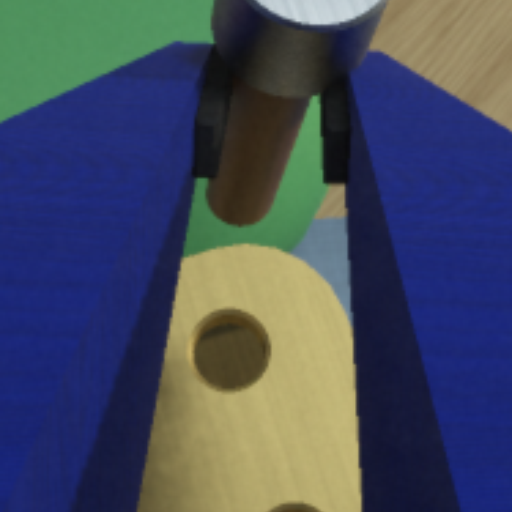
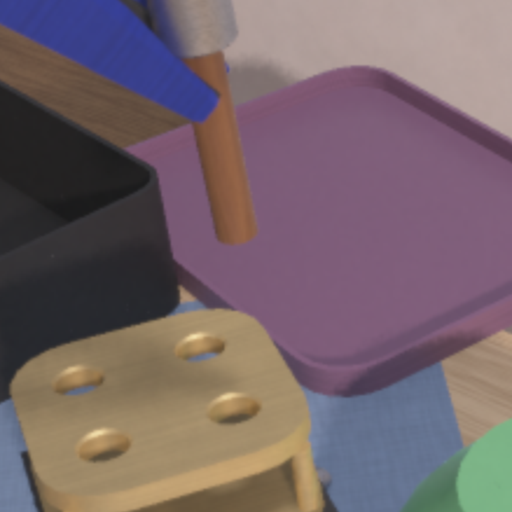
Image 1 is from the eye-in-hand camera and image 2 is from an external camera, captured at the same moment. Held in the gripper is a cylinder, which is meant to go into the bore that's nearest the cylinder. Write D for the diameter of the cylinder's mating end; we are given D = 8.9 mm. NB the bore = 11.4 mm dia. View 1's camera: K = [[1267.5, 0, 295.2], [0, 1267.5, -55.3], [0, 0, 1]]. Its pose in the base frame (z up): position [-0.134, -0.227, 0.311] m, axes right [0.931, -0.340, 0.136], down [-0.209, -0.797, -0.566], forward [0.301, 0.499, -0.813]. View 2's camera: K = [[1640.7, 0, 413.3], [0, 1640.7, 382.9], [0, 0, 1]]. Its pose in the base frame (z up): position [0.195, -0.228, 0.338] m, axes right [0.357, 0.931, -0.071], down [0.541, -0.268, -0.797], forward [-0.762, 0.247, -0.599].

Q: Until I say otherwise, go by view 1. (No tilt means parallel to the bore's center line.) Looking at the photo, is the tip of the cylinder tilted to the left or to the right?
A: To the left.
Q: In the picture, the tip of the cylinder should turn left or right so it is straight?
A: right
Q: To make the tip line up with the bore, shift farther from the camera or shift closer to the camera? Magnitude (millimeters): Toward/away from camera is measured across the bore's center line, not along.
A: closer, 7.6 mm
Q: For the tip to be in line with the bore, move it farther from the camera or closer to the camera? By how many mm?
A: closer, 7.6 mm
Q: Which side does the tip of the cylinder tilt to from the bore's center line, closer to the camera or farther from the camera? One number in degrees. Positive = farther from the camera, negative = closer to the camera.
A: 0
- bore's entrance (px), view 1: (229, 349)
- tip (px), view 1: (239, 193)
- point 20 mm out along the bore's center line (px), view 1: (232, 309)
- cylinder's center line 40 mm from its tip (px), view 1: (283, 48)
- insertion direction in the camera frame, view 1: [-0.07, 0.55, 0.83]
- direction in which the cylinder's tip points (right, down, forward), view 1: [-0.15, 0.54, 0.83]
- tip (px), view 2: (237, 233)
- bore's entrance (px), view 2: (233, 408)
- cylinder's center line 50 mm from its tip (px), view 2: (192, 13)
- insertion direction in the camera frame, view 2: [0.10, 0.84, 0.54]
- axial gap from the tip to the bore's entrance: 43.8 mm
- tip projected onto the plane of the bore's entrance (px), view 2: (267, 405)
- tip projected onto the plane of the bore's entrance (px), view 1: (231, 300)
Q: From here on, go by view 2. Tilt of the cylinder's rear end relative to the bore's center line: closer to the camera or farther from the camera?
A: closer
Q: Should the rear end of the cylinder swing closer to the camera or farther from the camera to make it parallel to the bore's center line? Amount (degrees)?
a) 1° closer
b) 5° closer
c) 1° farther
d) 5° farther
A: d
